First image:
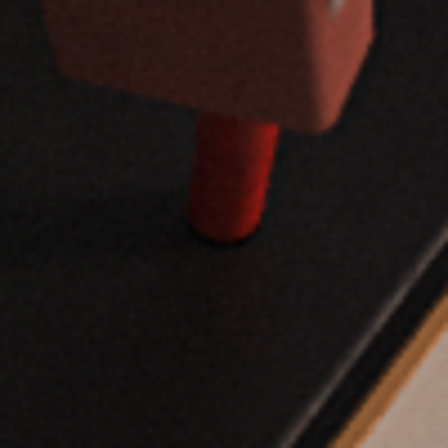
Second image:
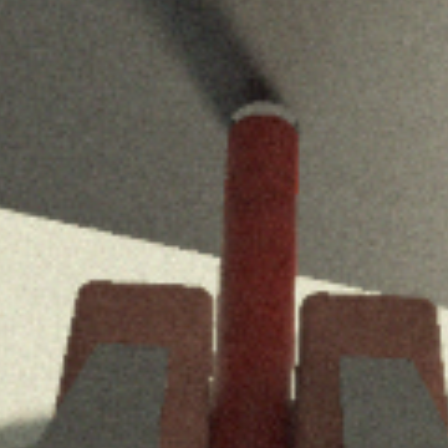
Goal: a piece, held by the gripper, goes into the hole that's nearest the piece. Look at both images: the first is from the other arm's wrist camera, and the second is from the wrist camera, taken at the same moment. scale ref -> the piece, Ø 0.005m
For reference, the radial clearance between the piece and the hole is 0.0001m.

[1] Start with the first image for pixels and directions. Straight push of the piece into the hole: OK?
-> Yes. It's lined up and straight, so guide it straight in.

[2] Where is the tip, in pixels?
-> [223, 207]

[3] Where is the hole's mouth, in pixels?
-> [222, 216]

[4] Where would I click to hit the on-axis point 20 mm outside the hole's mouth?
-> [251, 43]

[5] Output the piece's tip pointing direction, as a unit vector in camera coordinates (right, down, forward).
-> [0.01, 0.47, 0.88]

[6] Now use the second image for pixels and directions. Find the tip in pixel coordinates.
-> [263, 141]

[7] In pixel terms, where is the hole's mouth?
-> [263, 132]

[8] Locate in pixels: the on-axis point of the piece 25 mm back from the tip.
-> [252, 394]

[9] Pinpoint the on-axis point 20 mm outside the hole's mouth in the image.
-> [254, 325]

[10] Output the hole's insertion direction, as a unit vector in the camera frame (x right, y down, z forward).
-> [0.06, -0.56, 0.82]

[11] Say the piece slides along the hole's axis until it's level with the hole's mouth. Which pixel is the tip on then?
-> [263, 131]

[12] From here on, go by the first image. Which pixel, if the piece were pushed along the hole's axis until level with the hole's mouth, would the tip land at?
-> [222, 216]
